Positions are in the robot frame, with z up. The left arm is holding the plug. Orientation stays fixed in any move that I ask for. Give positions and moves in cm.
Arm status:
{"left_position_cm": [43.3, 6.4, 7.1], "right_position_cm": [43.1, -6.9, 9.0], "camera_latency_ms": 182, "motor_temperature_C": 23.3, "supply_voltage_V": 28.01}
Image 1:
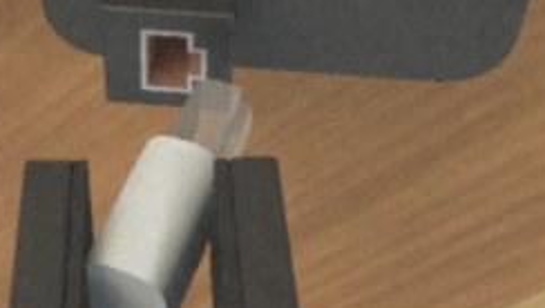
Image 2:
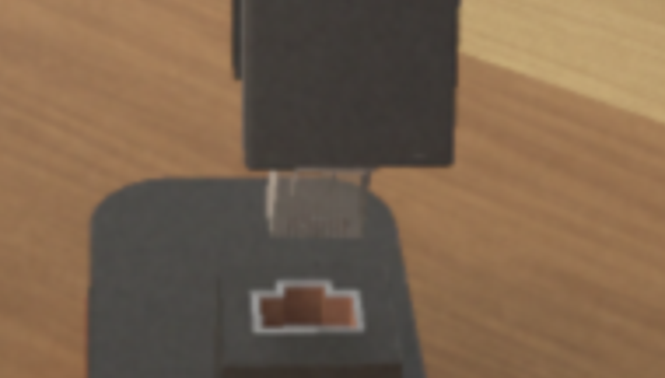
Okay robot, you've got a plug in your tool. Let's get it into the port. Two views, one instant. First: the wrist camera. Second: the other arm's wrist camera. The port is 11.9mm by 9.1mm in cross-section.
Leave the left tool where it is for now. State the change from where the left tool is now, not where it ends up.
[0.0, 0.0, 0.0]

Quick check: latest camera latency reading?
182 ms
